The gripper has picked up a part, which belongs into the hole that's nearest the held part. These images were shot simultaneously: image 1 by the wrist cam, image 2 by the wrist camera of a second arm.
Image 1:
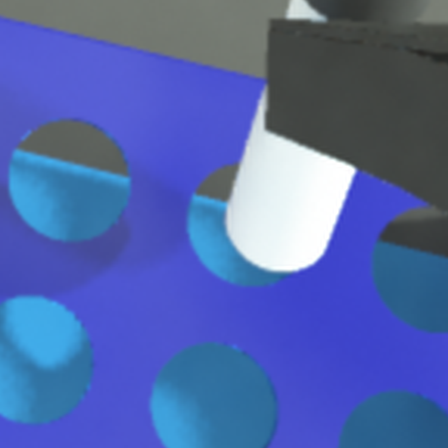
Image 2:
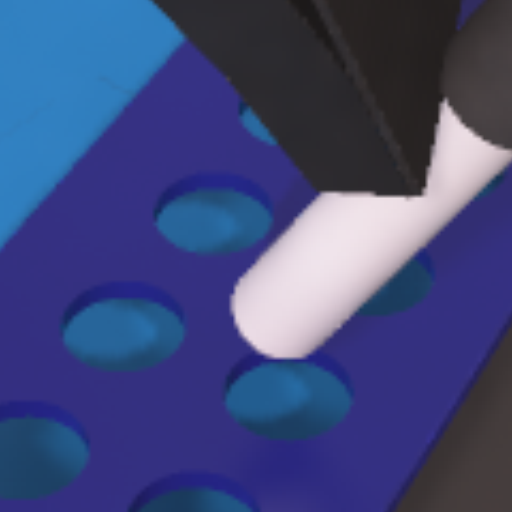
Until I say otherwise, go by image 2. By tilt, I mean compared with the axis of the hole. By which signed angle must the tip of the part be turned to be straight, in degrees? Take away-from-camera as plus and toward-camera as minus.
-12°

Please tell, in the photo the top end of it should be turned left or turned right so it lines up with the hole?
left

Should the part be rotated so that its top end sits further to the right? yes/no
no

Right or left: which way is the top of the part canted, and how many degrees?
Right, 27 degrees

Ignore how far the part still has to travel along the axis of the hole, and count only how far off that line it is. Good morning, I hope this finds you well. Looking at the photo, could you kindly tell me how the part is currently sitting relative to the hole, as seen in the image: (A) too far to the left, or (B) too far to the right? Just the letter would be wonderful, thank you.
A

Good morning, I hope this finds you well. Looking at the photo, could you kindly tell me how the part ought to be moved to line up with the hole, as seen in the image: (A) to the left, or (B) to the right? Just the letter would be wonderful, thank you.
B

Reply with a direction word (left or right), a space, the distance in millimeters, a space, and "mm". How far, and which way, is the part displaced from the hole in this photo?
left 1 mm
